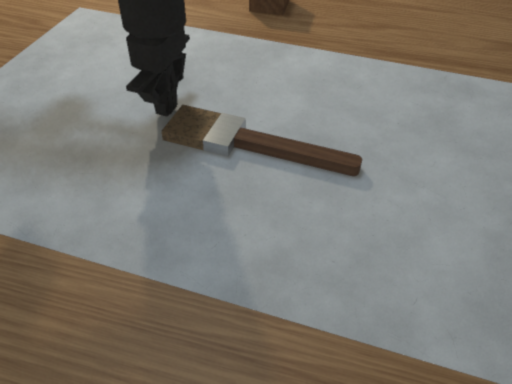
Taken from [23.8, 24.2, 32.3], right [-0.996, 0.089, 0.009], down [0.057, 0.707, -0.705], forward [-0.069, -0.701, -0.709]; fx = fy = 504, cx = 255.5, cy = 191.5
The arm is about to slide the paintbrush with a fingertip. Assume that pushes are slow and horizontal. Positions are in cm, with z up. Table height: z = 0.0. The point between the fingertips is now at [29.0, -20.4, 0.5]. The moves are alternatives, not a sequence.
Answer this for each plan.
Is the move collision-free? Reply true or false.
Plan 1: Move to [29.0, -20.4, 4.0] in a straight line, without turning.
true
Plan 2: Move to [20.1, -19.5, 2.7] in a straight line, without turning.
false
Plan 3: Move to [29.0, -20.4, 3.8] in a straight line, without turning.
true
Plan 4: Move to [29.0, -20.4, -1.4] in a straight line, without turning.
false
